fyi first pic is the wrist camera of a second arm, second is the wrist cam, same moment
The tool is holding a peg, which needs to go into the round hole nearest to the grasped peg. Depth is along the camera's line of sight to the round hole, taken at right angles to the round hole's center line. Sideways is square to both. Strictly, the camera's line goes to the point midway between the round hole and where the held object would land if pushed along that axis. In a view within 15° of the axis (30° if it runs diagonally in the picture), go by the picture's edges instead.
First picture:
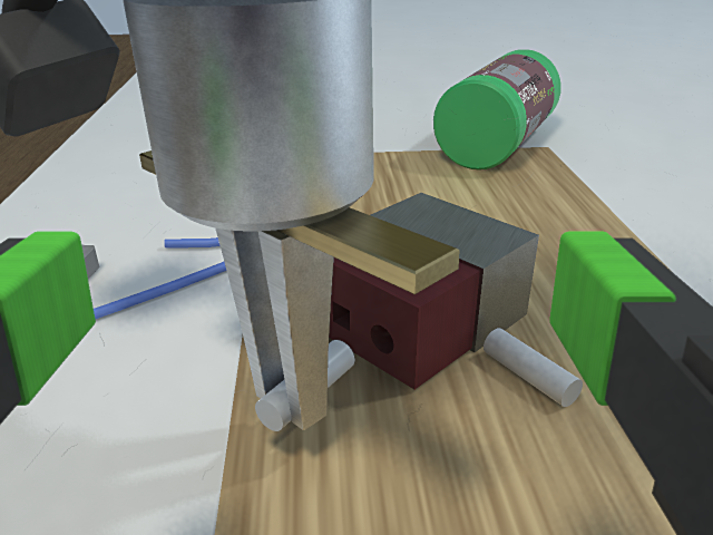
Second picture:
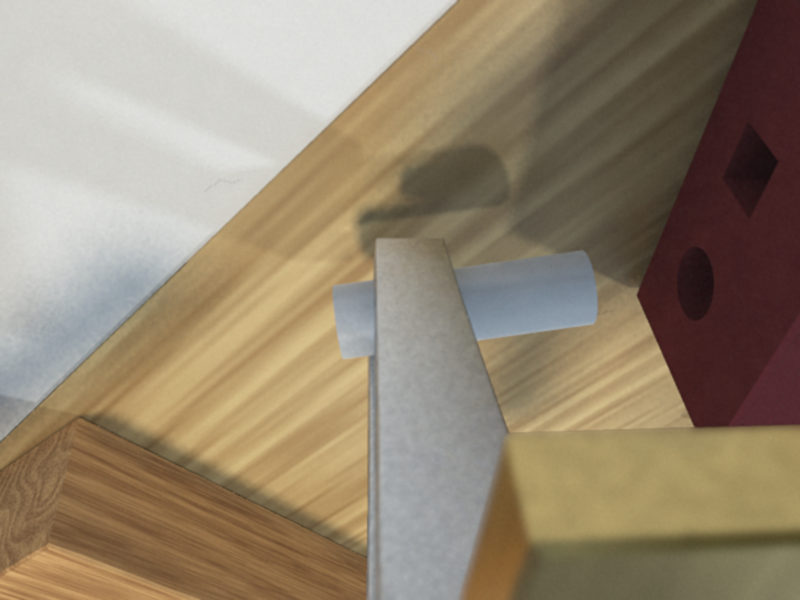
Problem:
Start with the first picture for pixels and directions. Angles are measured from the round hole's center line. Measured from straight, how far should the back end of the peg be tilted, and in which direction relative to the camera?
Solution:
7.3°, away from the camera
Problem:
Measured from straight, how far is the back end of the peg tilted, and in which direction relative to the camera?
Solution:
7.3°, toward the camera
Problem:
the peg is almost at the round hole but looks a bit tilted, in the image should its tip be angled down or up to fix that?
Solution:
its tip should be angled down.
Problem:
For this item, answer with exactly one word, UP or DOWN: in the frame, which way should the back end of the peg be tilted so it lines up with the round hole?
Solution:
UP
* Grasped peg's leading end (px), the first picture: (341, 354)
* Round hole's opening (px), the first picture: (381, 339)
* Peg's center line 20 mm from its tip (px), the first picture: (308, 382)
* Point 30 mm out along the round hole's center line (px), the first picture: (326, 373)
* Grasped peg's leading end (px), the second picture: (586, 287)
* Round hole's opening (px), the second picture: (694, 283)
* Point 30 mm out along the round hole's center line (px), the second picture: (523, 284)
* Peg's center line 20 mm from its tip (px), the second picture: (465, 304)
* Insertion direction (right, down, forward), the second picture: [0.99, -0.01, 0.12]
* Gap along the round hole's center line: 20 mm
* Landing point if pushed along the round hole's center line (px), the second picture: (704, 286)
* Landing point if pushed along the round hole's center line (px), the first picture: (378, 331)
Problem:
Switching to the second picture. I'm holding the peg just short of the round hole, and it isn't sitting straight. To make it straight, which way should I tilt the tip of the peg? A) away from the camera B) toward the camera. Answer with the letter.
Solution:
A
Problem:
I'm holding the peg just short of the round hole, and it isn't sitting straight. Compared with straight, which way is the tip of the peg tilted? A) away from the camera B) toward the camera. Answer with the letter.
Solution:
B
